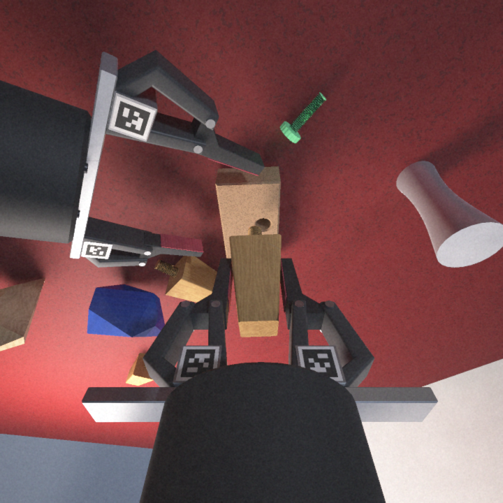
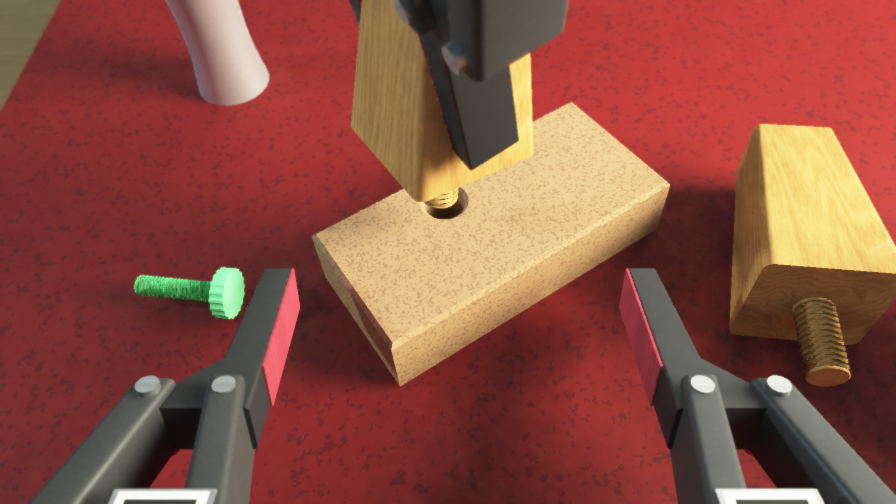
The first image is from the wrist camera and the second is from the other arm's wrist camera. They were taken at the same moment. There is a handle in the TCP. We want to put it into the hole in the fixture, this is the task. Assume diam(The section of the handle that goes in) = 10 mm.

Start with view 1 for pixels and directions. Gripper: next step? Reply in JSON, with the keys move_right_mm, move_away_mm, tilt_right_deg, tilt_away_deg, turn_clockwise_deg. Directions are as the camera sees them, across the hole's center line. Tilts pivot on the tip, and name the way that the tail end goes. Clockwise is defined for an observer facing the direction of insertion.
{"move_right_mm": 6.3, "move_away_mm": 5.0, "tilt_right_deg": -1, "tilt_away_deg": -6, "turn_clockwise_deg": 0}
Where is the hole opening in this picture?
(263, 225)
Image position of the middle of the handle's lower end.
(254, 230)
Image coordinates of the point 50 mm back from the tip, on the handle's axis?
(257, 291)
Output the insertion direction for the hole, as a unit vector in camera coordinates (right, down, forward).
[0.00, -0.71, 0.71]
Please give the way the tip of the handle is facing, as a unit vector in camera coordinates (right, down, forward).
[-0.02, -0.78, 0.62]
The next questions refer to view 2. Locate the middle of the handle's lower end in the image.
(439, 196)
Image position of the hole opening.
(444, 201)
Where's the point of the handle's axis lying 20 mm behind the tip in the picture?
(440, 136)
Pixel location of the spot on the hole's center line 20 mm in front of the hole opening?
(439, 150)
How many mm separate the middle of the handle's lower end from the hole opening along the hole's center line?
11.3 mm
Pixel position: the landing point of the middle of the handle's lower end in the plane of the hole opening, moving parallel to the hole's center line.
(441, 223)
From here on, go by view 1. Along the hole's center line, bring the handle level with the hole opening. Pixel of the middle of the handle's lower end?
(254, 220)
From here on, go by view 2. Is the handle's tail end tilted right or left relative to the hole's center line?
right
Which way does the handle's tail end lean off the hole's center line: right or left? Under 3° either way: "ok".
right
